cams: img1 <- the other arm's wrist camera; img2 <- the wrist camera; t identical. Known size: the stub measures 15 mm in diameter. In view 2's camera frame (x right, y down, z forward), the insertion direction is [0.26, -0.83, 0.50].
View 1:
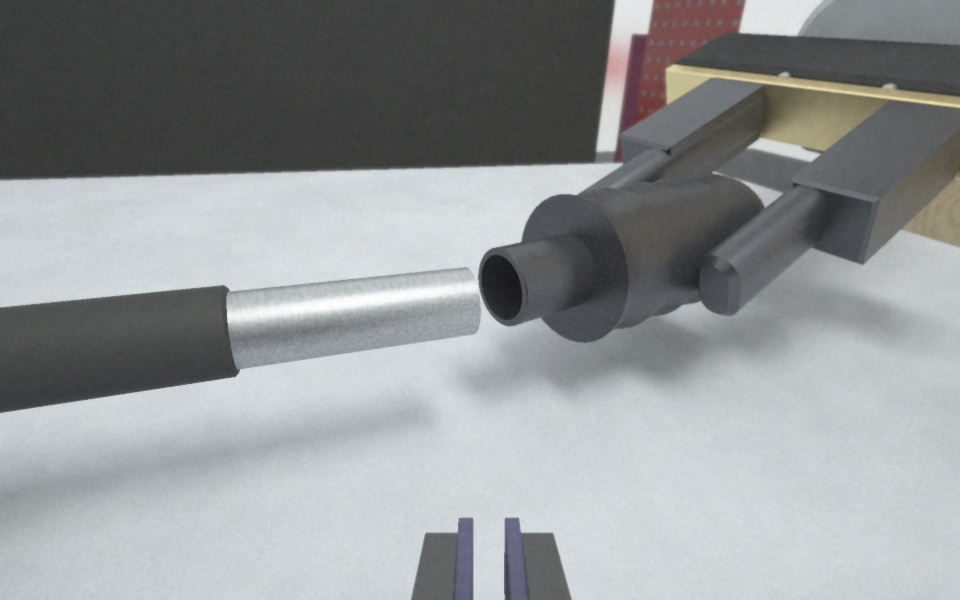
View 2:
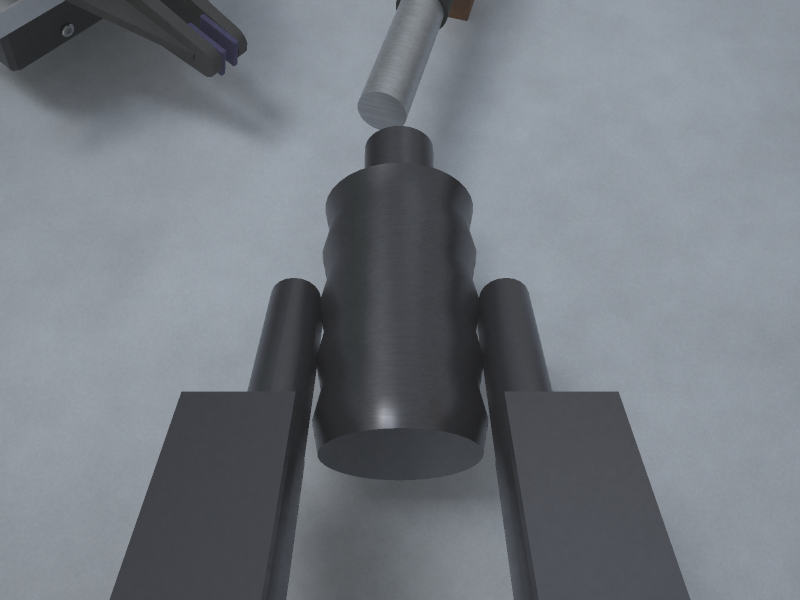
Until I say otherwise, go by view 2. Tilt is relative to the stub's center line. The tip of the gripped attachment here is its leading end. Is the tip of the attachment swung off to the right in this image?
No.
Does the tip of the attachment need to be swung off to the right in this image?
Yes.
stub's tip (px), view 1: (468,300)
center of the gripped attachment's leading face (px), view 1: (500,287)
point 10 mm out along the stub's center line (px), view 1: (510,295)
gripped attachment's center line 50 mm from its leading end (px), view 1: (636,252)
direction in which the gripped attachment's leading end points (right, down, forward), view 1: [-0.81, 0.22, -0.54]
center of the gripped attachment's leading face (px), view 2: (399,149)
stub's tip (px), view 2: (381,111)
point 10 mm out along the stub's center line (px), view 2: (372,136)
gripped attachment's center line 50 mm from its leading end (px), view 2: (399,300)
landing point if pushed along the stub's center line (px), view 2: (408,122)
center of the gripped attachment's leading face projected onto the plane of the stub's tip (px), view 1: (457,292)
